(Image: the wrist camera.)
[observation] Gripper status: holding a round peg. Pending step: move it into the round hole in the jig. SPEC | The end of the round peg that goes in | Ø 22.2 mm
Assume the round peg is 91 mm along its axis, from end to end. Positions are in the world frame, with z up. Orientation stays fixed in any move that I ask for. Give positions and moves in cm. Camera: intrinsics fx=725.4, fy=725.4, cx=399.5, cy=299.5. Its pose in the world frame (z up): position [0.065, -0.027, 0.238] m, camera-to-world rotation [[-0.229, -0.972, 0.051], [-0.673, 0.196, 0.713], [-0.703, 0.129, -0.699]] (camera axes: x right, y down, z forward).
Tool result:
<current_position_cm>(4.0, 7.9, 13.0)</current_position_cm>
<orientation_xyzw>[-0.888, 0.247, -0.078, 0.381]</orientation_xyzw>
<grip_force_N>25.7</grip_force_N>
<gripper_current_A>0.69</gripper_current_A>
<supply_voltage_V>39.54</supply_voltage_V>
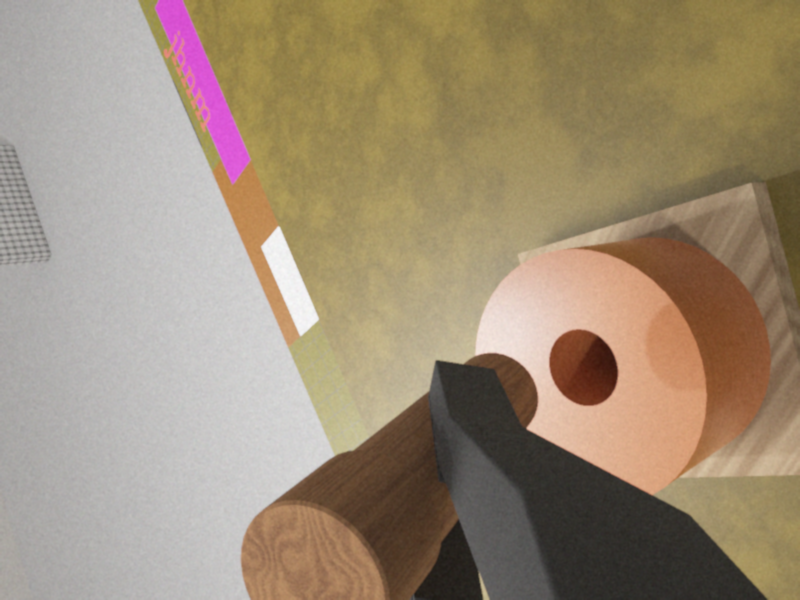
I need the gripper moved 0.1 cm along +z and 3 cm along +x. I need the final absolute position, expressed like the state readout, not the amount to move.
(7.0, 7.9, 13.1)
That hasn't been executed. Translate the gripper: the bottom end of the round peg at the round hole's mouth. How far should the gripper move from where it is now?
(-0.1, -0.3, -3.5)
